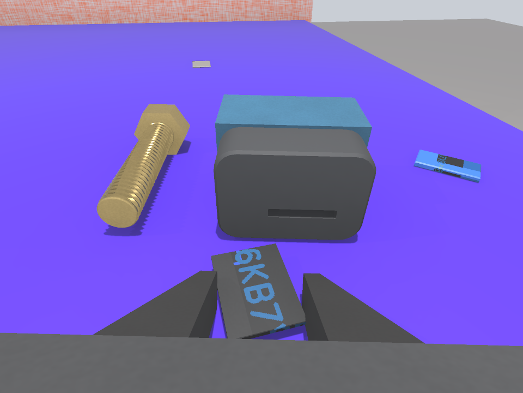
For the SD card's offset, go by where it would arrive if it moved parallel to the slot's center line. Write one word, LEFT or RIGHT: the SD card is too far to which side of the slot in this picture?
LEFT
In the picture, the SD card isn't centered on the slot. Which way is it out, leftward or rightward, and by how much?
Leftward, 21.9 mm
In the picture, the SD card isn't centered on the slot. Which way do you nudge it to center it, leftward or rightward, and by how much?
Rightward, 21.9 mm
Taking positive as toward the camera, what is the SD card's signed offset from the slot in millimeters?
-6.9 mm
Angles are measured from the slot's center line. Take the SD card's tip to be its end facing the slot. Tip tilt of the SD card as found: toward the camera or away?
As found, the tip is tilted 4° toward the camera.
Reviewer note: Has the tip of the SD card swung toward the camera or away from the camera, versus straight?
The tip has swung 4° toward the camera.
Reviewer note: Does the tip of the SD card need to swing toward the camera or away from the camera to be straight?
The tip needs to swing 4° away from the camera.
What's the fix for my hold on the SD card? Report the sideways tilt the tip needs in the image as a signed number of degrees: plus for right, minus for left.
16°
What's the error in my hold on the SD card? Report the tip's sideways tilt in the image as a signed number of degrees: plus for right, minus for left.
-16°
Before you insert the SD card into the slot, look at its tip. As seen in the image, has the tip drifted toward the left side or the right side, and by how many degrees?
The left side, 16 degrees
